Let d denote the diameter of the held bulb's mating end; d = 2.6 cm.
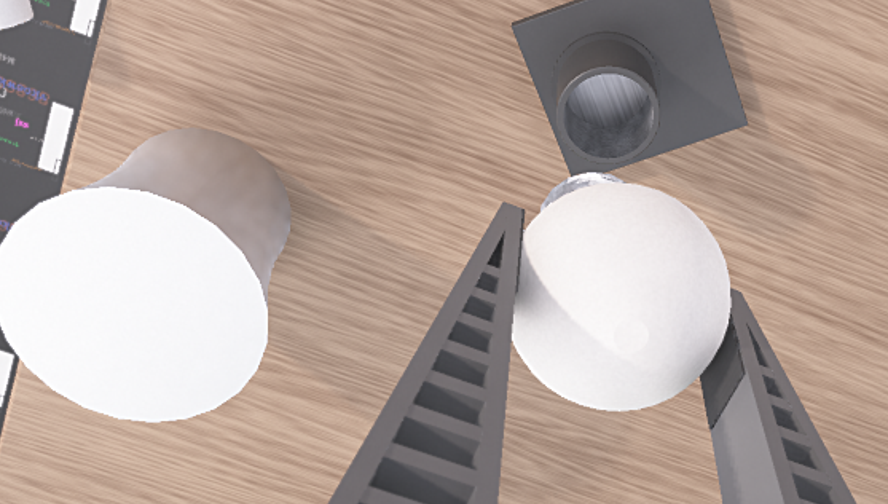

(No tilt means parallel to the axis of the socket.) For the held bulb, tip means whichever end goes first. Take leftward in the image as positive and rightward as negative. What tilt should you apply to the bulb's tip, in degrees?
-5°
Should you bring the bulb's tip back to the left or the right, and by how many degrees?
The right, 5°
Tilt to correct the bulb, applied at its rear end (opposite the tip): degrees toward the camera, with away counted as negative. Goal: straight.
-11°
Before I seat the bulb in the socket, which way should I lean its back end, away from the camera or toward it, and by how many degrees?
Away from the camera, by 11 degrees.
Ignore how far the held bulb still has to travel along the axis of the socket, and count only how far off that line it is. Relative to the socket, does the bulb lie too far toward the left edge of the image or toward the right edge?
It lies too far toward the left edge.
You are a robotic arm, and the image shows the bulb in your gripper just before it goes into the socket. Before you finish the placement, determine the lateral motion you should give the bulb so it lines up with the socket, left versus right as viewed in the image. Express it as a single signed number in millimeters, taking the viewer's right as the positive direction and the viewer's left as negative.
+6.3 mm
